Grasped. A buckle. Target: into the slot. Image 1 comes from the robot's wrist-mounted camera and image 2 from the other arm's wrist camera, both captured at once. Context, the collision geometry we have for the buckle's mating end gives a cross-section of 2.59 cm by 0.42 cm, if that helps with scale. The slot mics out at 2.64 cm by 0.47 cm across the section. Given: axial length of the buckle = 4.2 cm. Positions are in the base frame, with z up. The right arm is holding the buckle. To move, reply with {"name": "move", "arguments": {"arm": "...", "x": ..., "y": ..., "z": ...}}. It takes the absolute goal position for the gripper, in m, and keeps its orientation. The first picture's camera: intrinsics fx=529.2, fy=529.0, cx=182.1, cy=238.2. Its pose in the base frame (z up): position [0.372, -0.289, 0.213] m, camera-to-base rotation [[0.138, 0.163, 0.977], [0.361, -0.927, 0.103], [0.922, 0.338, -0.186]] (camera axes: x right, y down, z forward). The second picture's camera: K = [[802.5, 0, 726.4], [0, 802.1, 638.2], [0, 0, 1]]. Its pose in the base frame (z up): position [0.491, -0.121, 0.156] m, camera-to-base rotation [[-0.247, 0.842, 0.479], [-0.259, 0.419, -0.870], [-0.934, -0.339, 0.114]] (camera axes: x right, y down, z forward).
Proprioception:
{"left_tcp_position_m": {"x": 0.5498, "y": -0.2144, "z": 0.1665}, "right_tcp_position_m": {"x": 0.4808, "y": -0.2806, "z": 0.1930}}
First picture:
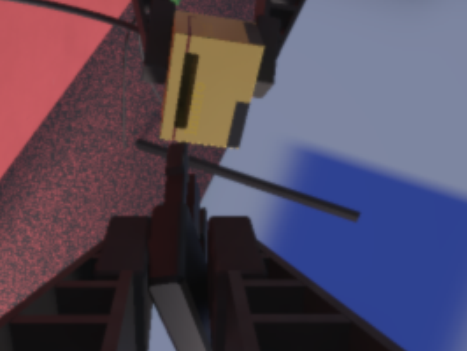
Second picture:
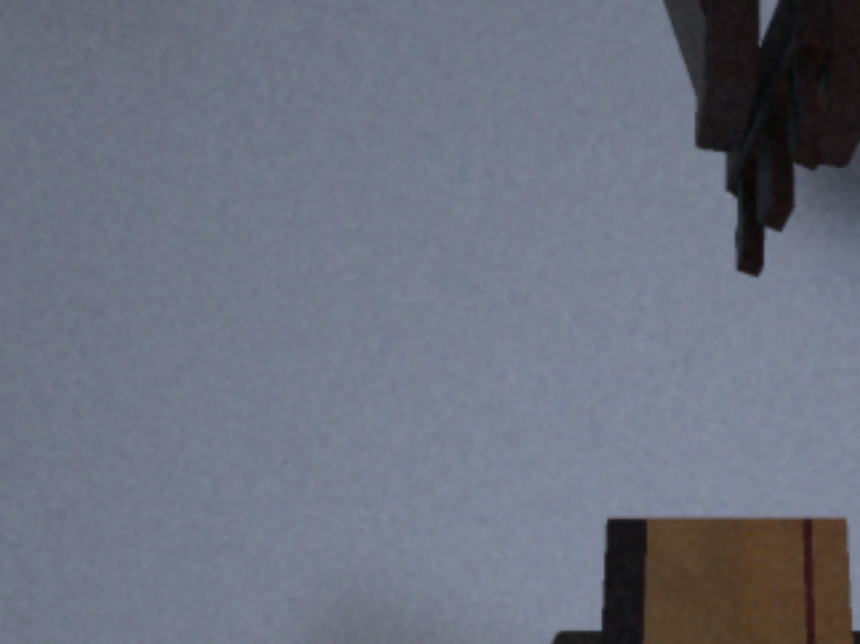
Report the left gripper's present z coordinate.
0.1665 m
